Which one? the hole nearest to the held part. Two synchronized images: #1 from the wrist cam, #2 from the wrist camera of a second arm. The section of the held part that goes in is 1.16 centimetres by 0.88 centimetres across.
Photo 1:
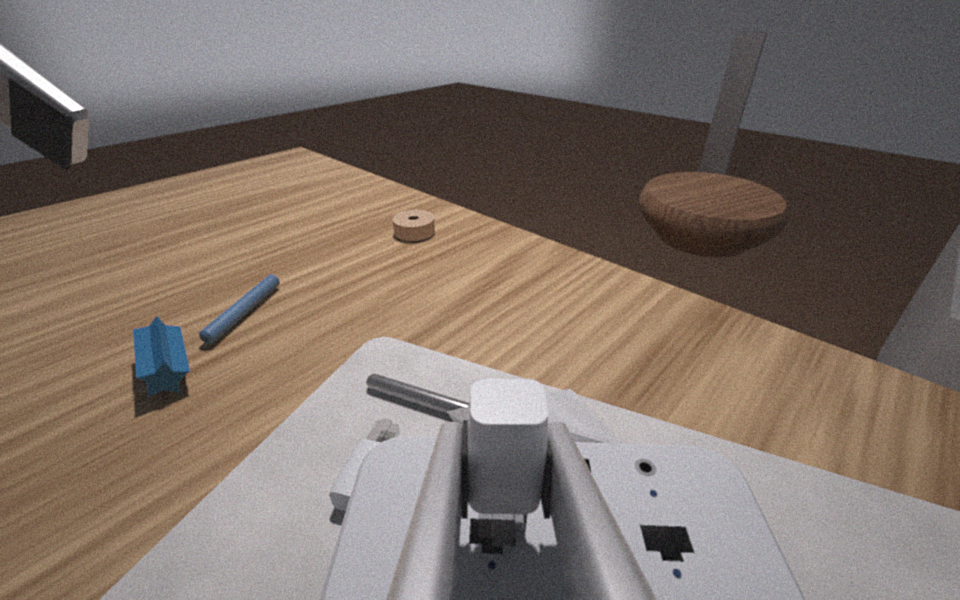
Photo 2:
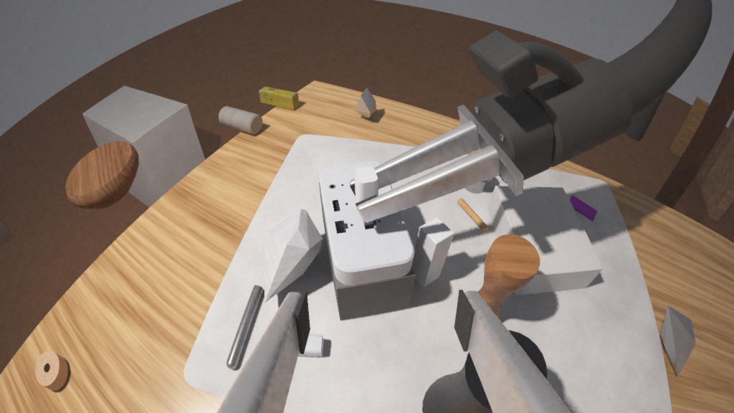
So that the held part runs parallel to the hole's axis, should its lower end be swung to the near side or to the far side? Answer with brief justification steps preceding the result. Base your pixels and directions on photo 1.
If it were straight, the held part would be seen about 30° from end-on
It's seen about 32° from end-on
Its upper end leans 32 - 30 = 2° to the far side, so its lower end points to the near side
=> Far side

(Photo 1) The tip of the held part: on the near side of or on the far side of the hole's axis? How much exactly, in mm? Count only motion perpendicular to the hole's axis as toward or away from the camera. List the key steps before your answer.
Photo 1: lower end at [501, 525], hole at [492, 531]
Photo 2: lower end at [367, 219], hole at [368, 222]
Let g be the gap along the axis, d the offset away from photo 1's camera, and s the offset to the right in photo 1
s ≈ 2.1 mm
In photo 1 it looks 1.4 mm out along the axis: 0.49 g + 0.87 d - 0.01 s = 1.4
In photo 2 it looks 2.8 mm out along the axis: 0.65 g - 0.16 d + 0.74 s = 2.8
Solving: g = 2.0 mm, d = 0.5 mm
=> Far side, 0.5 mm
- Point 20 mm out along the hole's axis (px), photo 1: [493, 484]
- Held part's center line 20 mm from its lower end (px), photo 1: [504, 475]
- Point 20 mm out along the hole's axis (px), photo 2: [368, 204]
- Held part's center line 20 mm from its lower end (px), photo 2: [366, 200]
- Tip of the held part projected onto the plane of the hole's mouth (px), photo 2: [367, 220]
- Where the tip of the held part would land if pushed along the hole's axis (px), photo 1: [501, 530]

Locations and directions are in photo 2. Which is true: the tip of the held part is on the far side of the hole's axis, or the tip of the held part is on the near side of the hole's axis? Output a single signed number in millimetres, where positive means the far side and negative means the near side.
2.0

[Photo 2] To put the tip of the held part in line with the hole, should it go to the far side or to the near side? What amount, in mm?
Near side, 2.0 mm

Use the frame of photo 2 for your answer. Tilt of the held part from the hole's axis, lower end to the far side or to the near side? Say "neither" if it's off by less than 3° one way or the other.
neither

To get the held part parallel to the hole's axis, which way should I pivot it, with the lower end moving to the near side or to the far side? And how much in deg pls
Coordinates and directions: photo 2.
0°
